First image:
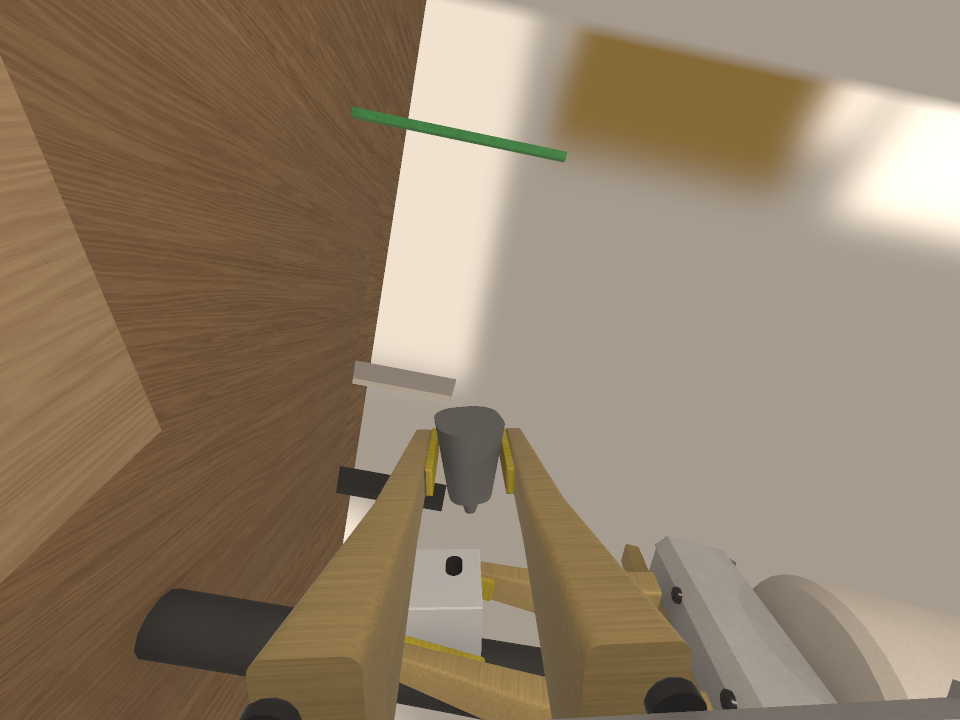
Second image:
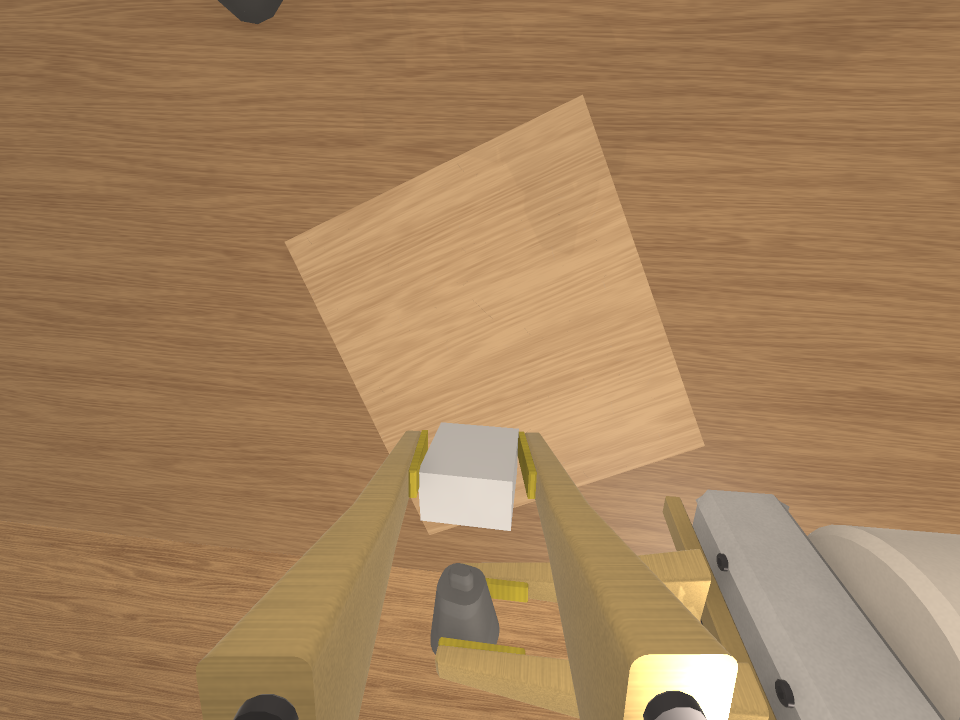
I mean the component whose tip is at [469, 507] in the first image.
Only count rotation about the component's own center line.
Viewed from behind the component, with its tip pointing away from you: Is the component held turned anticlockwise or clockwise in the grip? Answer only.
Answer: Anticlockwise

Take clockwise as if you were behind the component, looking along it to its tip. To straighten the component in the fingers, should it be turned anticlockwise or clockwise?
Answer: Clockwise
